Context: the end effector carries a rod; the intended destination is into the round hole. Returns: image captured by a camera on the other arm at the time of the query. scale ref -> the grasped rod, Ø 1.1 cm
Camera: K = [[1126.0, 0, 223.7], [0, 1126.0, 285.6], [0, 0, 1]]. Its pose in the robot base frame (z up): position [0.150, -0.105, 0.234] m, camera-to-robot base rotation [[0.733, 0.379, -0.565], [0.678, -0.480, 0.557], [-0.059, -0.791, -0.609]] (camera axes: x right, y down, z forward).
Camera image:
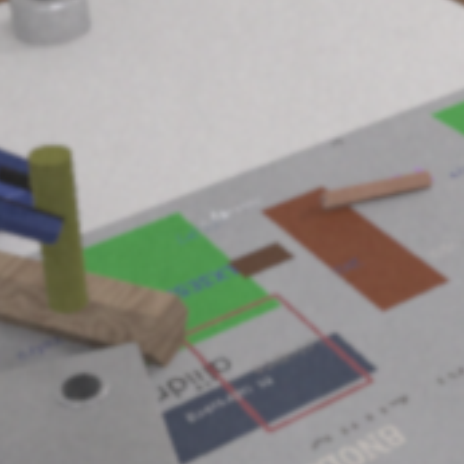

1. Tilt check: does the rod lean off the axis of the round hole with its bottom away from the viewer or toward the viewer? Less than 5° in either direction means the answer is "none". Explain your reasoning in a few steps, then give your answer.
If it were straight, the rod would be seen about 53° from end-on
It's seen about 55° from end-on
Its top leans 55 - 53 = 2° away from the viewer, so its bottom points toward the viewer
Answer: none

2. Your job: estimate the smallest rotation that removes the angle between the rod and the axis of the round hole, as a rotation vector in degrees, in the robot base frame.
[3, 0, 0]

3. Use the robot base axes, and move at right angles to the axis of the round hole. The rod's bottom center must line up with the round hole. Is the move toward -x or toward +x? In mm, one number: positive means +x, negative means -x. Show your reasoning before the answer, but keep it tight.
Move to the right ≈ -0.7 mm, along [0.57, 0.82, 0.00]
Move away from the viewer ≈ 0.0 mm, along [-0.82, 0.57, 0.00]
x: -0.7 × 0.57 + 0.0 × -0.82 = -0.4 mm
Answer: -0.4

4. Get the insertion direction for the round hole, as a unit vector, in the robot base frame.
[0.00, 0.00, -1.00]

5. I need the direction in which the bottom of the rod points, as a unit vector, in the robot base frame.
[0.01, -0.06, -1.00]

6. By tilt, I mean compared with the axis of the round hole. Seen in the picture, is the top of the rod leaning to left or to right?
right

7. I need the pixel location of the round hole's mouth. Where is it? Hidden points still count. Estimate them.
[81, 387]

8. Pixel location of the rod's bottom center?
[68, 301]

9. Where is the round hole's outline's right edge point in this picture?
[101, 383]

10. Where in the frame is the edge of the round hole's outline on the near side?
[83, 400]

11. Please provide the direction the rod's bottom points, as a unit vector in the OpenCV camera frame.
[0.02, 0.82, 0.57]

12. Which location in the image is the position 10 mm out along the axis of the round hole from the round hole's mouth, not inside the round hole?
[76, 360]

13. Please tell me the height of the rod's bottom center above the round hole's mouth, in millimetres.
30.9 mm

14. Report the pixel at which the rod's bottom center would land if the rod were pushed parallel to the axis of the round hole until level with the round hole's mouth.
[83, 386]
